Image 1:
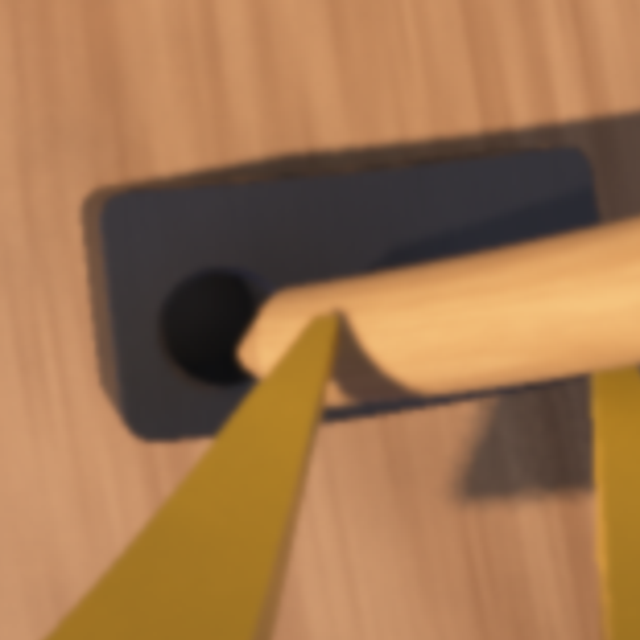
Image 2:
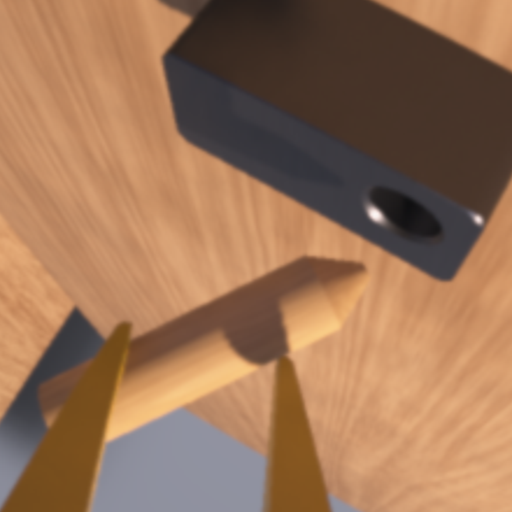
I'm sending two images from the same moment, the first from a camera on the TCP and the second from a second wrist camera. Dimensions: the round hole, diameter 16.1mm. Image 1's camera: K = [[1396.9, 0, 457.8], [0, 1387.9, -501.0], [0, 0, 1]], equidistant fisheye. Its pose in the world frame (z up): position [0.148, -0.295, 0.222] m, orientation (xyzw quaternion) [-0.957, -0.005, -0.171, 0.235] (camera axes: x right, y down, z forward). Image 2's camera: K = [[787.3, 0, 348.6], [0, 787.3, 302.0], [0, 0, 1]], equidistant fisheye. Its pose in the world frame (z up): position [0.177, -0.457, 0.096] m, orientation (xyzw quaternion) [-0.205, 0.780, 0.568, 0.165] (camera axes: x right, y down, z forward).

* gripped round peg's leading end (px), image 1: (250, 354)
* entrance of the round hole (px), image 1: (225, 331)
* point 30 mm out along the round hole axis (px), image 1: (272, 360)
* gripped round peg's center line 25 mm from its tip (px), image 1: (406, 333)
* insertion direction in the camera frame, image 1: [-0.33, 0.45, 0.83]
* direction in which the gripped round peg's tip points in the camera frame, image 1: [-0.78, 0.46, 0.43]
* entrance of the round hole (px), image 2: (402, 216)
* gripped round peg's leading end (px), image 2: (366, 270)
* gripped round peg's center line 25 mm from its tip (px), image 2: (244, 329)
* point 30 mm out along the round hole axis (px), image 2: (324, 346)
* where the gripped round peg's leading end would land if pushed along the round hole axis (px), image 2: (401, 212)
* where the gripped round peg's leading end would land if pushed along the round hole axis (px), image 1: (229, 340)
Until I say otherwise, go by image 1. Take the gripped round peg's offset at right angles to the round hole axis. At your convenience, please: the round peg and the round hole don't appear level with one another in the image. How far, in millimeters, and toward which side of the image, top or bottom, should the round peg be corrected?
Toward the top, 1 mm
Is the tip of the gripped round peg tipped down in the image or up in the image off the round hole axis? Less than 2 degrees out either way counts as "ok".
down
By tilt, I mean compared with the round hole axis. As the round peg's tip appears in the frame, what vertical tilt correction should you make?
Tip tilted up
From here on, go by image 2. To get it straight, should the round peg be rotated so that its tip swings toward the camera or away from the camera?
Away from the camera
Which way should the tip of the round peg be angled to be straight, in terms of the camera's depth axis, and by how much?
Away from the camera, 12°
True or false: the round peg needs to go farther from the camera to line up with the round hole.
True
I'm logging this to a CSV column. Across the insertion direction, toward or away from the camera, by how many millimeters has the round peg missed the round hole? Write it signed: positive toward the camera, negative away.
1
